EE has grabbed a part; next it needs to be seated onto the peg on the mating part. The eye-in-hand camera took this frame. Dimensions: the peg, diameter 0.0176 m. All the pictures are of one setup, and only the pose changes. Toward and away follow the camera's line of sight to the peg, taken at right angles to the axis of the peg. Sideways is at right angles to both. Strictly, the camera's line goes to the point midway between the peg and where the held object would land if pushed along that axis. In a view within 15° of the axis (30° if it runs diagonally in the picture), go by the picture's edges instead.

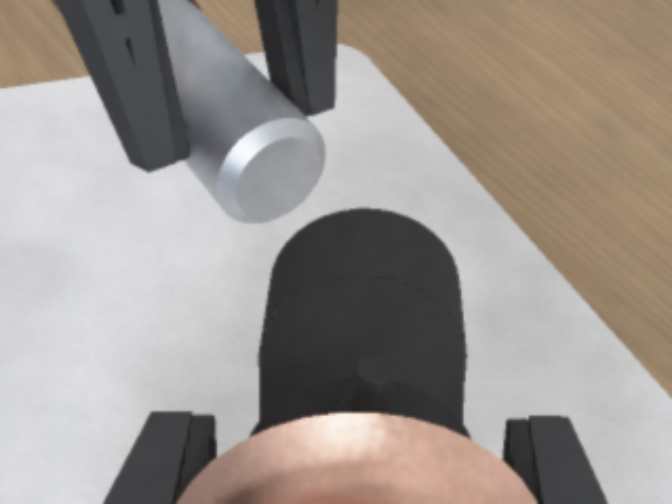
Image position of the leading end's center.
(365, 288)
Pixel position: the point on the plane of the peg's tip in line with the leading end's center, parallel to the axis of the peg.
(279, 190)

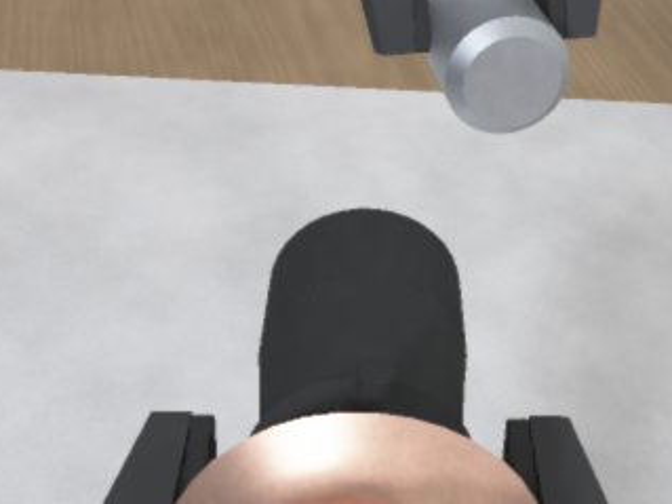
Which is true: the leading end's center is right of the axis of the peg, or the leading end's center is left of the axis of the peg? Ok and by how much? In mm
27.9 mm left
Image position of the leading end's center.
(365, 288)
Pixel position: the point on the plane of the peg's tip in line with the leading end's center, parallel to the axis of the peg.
(353, 242)

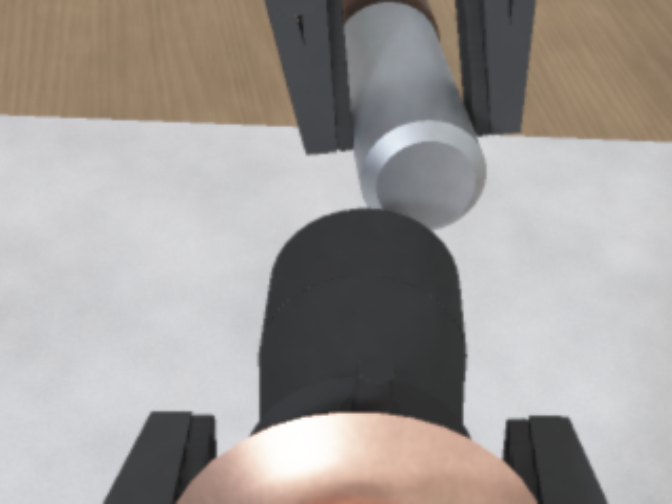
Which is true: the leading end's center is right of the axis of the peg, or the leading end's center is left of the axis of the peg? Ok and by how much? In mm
10.8 mm left
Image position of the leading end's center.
(365, 288)
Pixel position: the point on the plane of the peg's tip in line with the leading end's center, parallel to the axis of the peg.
(357, 243)

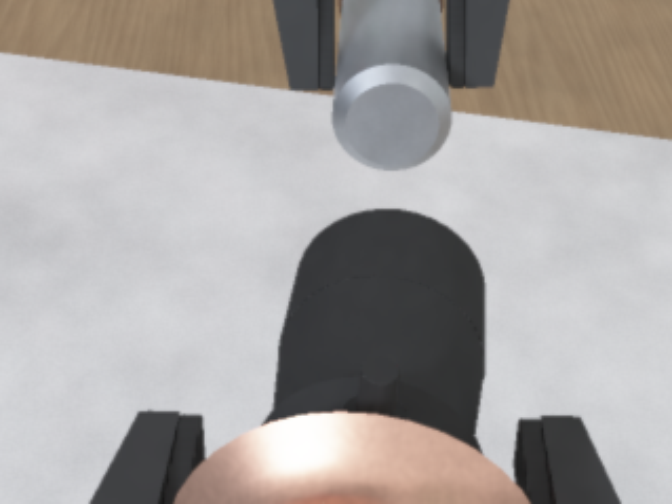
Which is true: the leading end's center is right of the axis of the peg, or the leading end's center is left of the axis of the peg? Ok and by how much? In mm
0.4 mm left
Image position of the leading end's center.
(390, 288)
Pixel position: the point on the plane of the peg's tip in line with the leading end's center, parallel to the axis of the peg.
(390, 188)
